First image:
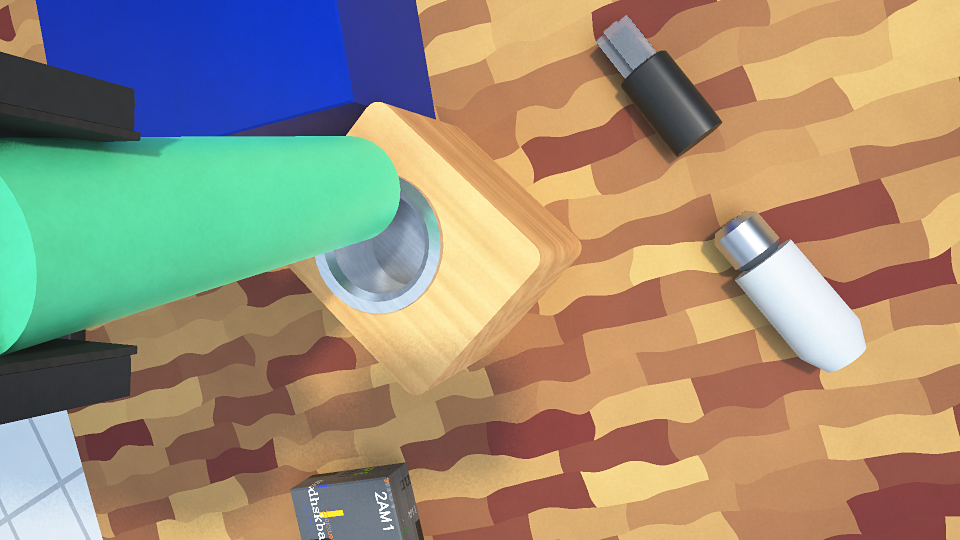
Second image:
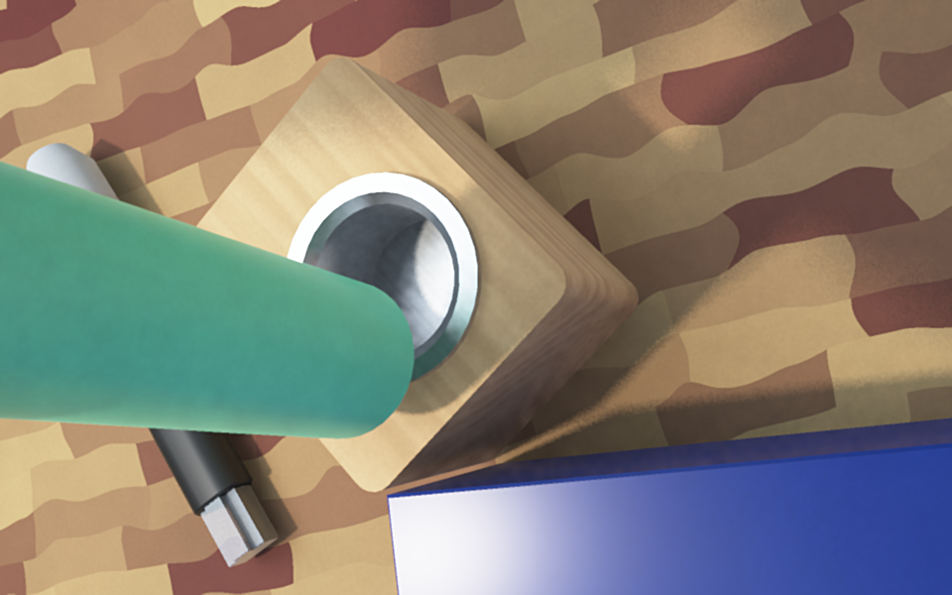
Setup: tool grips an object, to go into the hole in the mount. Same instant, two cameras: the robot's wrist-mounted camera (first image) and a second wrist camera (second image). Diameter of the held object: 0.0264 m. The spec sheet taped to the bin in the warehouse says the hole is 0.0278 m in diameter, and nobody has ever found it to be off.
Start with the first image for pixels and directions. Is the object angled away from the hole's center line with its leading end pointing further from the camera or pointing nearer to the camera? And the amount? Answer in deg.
2° further
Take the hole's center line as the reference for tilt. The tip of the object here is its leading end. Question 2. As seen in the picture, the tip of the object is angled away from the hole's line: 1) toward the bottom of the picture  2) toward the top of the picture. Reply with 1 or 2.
2
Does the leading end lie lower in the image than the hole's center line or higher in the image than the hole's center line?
higher
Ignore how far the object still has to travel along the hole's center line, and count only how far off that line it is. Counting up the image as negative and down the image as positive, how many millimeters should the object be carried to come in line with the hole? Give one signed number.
+14.0 mm
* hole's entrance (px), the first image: (374, 243)
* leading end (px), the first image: (351, 189)
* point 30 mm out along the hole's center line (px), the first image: (313, 248)
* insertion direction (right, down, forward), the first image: [0.33, -0.08, 0.94]
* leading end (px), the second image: (343, 359)
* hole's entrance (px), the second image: (377, 279)
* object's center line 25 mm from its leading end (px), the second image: (255, 342)
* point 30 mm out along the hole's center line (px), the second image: (287, 267)
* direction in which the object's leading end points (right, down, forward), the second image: [0.40, 0.15, 0.90]
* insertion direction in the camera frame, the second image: [0.37, 0.05, 0.93]
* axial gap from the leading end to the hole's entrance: 0.0115 m
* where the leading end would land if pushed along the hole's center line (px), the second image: (374, 359)
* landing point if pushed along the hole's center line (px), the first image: (373, 190)
